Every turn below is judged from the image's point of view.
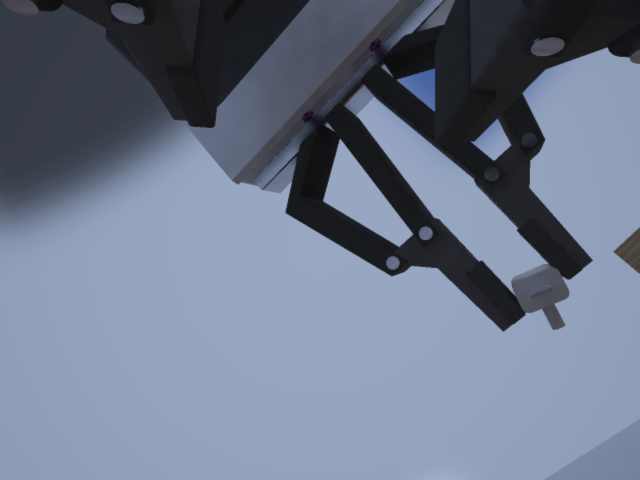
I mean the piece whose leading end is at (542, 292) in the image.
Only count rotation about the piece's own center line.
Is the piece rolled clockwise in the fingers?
yes
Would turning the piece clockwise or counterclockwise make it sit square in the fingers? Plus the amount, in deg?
16 degrees counterclockwise
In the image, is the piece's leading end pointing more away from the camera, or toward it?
toward
